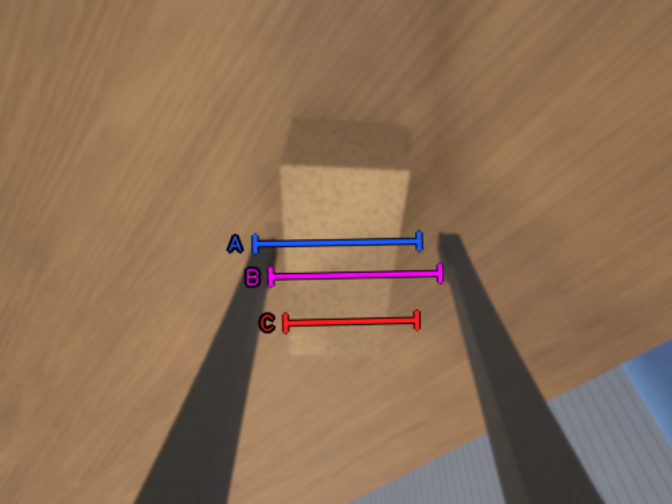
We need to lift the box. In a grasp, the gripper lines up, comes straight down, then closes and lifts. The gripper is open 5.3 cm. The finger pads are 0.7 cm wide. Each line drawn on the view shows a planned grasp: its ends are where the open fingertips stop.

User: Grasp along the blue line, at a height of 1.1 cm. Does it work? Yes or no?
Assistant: Yes
